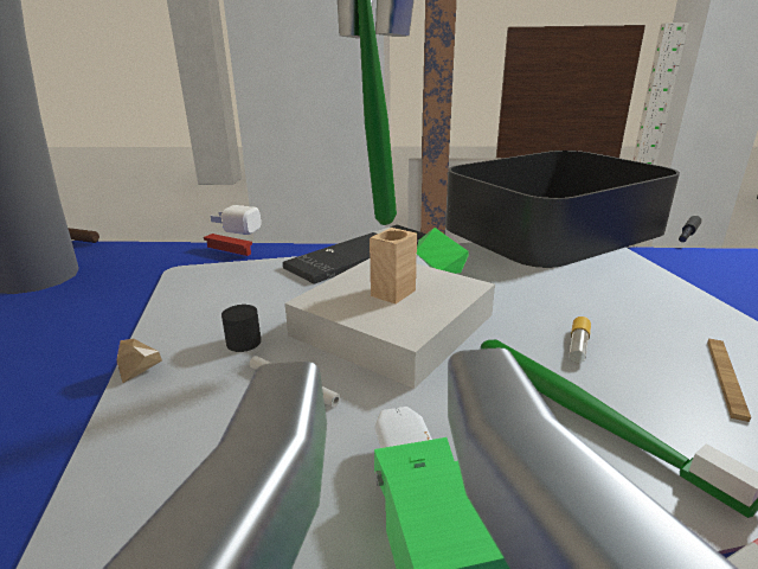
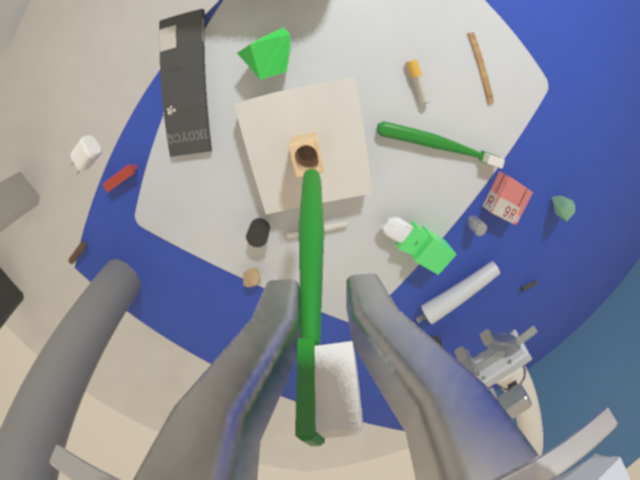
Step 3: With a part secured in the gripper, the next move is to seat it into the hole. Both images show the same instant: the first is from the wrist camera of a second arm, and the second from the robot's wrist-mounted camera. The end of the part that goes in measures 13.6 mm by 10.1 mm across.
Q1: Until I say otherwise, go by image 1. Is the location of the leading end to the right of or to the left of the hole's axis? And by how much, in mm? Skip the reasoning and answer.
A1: Left, 4.0 mm

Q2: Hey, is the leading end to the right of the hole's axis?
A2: No

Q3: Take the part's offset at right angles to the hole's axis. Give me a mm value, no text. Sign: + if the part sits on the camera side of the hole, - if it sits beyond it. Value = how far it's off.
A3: 8.4

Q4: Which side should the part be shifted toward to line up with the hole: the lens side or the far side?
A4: the far side

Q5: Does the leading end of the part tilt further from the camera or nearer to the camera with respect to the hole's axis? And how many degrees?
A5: Further, 3°

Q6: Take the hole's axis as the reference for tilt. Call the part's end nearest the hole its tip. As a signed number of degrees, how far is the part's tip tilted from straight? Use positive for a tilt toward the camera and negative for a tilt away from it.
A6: -3°

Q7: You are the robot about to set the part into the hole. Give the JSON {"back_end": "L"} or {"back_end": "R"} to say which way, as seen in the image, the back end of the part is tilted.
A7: {"back_end": "L"}

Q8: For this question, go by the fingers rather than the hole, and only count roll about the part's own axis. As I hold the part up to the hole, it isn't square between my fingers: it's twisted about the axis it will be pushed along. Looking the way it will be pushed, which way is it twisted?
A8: Counterclockwise

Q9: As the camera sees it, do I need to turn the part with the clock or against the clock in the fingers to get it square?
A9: with
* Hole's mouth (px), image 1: x=393, y=235
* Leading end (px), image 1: x=386, y=222
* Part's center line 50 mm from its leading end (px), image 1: x=377, y=130
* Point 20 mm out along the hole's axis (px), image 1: x=393, y=201
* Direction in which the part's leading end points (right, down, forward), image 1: [0.10, 0.88, 0.47]
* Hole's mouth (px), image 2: x=306, y=158
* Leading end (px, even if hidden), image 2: x=312, y=176
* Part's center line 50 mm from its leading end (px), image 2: x=311, y=221
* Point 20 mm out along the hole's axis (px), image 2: x=306, y=166
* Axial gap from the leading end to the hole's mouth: 10.6 mm
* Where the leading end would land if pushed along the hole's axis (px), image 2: x=312, y=172
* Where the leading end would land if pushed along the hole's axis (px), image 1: x=386, y=240
